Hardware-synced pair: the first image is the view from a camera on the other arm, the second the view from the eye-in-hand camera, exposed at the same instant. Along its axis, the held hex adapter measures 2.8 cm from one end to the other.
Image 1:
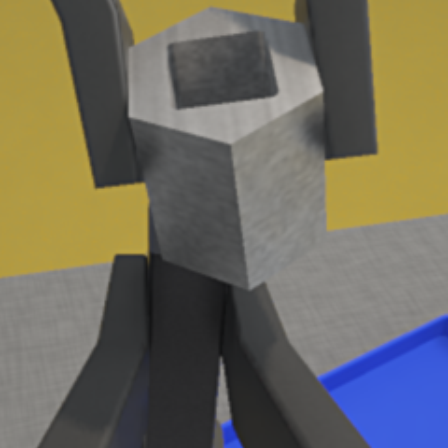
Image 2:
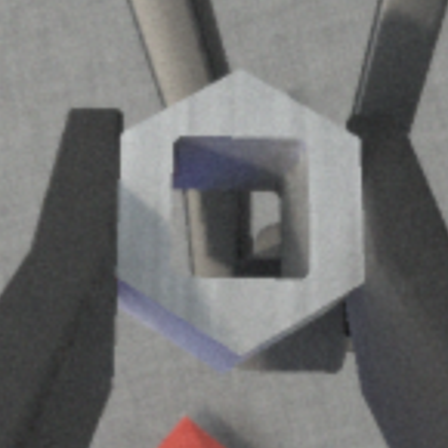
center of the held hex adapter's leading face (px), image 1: (238, 215)
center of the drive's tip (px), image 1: (188, 226)
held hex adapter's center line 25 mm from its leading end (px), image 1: (222, 88)
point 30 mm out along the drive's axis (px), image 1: (196, 63)
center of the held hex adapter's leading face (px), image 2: (222, 248)
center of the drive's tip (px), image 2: (287, 314)
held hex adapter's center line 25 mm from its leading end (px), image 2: (238, 212)
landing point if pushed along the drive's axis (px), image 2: (231, 246)
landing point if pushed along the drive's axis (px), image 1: (234, 259)
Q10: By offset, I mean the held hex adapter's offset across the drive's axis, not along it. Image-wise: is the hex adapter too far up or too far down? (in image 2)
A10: Too far up
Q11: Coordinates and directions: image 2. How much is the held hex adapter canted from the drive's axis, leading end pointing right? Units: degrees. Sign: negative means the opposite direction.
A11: -10
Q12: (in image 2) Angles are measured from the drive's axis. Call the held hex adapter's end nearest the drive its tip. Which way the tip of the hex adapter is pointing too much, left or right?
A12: It points too much to the left.
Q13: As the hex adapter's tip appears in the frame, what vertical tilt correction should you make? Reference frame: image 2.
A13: Tip tilted up
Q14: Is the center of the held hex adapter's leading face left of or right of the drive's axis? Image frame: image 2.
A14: left
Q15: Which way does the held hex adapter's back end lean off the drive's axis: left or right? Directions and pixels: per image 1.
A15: left
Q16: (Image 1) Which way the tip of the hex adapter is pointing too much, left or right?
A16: It points too much to the right.
